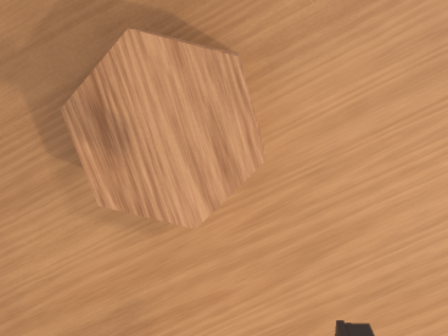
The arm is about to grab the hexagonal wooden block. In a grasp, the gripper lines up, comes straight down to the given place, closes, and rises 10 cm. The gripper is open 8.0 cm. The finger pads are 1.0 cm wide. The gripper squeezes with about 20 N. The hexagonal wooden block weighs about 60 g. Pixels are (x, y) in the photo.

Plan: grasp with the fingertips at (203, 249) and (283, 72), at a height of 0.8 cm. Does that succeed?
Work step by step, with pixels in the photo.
Way in: clear.
The fingers overlap it by 2.1 cm from their tips.
They meet a corner or a slope.
That's too steep for friction to hold.
Answer: No.
